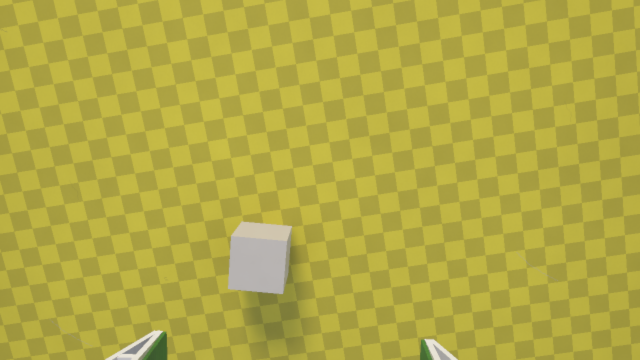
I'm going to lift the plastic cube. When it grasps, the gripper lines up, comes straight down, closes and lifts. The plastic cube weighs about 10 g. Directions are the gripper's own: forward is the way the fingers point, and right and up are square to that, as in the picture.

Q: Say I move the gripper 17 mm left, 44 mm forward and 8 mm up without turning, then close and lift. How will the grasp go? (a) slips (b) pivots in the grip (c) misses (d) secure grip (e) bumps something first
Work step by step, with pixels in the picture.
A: Open fingertips: (161, 269) and (355, 275)
Their height above the table: 28 mm
Way in: clear.
Between the pads: nothing. They close 6 mm short of it.
Answer: c

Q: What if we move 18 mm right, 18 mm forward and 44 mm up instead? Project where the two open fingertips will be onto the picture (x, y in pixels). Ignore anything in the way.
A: (238, 197) and (473, 203)

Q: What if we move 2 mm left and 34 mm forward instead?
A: (193, 301) and (397, 308)
